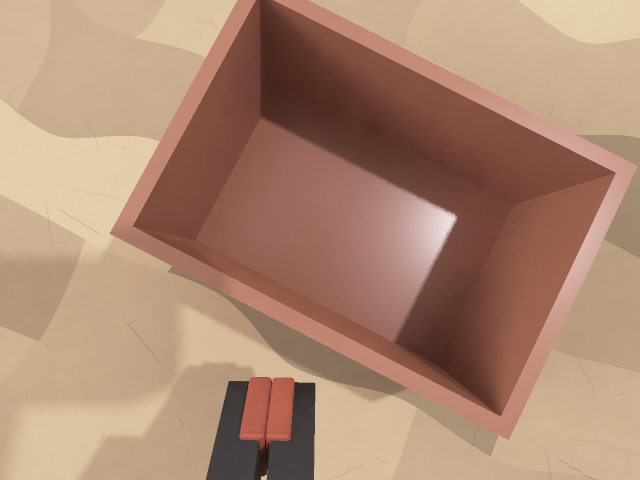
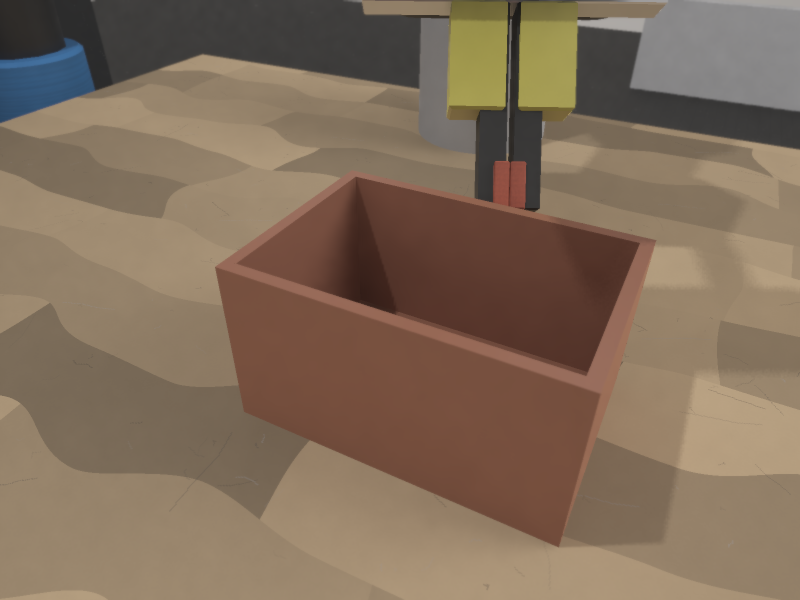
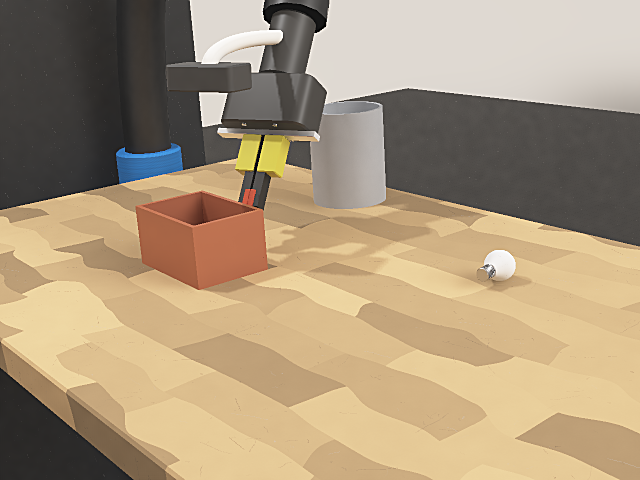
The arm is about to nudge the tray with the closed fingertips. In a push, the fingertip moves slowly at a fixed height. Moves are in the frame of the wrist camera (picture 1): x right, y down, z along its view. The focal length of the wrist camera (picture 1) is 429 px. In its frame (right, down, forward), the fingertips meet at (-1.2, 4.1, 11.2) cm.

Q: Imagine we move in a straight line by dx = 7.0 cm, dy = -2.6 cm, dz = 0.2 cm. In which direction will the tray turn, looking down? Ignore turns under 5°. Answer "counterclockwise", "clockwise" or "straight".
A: counterclockwise

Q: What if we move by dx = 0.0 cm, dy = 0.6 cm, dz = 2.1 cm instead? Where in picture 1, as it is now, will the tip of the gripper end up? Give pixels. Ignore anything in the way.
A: (280, 392)

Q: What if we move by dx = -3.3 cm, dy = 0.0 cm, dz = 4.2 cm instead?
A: (194, 353)
